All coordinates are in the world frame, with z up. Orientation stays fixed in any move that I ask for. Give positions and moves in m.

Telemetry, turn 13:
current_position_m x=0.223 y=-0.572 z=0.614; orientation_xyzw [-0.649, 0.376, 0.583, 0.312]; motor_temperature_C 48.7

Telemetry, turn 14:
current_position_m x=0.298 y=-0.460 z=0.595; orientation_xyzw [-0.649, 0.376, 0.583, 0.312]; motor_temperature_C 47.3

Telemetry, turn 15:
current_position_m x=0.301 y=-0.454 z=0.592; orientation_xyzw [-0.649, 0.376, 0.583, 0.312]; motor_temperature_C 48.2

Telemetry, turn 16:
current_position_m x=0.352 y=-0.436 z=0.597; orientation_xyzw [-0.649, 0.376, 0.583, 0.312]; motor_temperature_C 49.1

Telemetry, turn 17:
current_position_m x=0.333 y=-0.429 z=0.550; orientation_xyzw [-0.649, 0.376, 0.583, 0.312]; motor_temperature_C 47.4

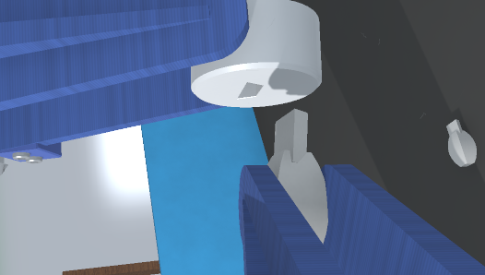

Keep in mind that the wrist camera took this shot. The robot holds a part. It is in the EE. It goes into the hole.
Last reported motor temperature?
47.4 C
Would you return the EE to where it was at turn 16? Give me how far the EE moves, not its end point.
x=0.019 y=-0.007 z=0.047
